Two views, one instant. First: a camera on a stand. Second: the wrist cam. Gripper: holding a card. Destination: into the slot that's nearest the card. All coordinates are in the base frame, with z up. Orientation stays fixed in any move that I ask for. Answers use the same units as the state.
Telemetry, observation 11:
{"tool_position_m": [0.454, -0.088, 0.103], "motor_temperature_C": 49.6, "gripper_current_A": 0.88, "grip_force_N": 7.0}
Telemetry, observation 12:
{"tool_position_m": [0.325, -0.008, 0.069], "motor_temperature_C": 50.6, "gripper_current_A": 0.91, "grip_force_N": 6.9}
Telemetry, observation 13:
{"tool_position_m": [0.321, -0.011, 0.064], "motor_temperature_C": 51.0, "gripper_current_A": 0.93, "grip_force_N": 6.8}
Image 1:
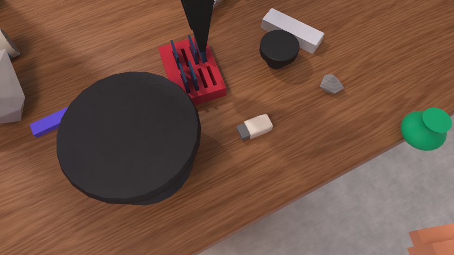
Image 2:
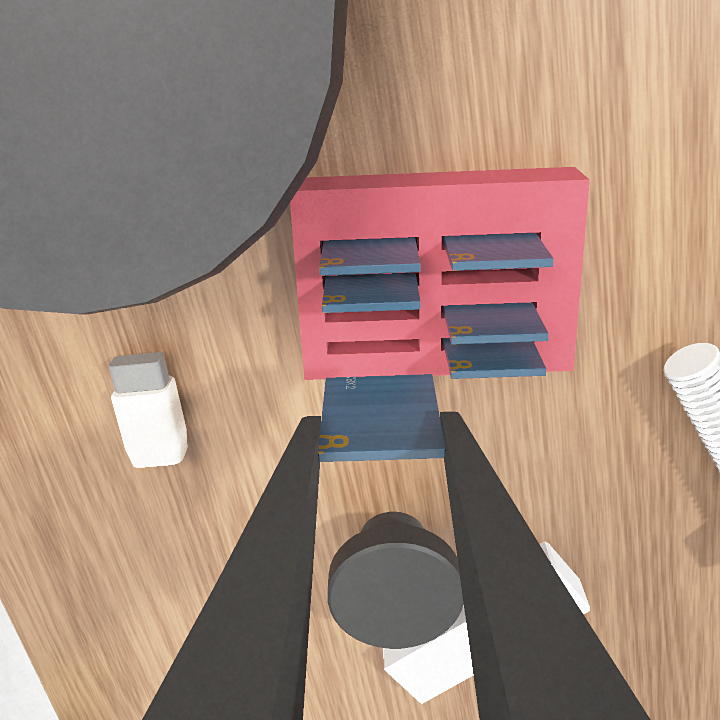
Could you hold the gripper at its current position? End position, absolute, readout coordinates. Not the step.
[0.321, -0.011, 0.064]

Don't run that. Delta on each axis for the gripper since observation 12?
[-0.004, -0.003, -0.005]
